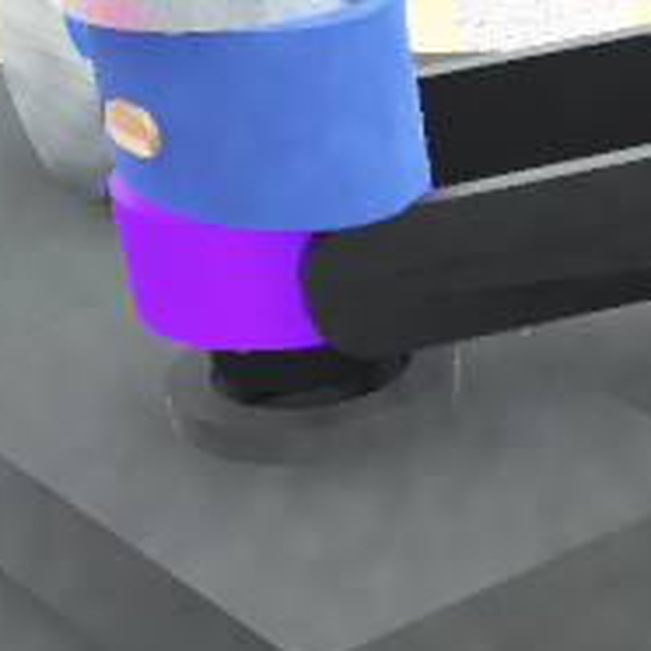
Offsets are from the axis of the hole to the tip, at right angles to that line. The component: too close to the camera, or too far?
Too close
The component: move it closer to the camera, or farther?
Farther
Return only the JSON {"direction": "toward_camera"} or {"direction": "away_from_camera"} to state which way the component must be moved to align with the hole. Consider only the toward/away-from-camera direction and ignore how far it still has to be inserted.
{"direction": "away_from_camera"}
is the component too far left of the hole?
yes
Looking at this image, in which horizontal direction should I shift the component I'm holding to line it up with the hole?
To the right.
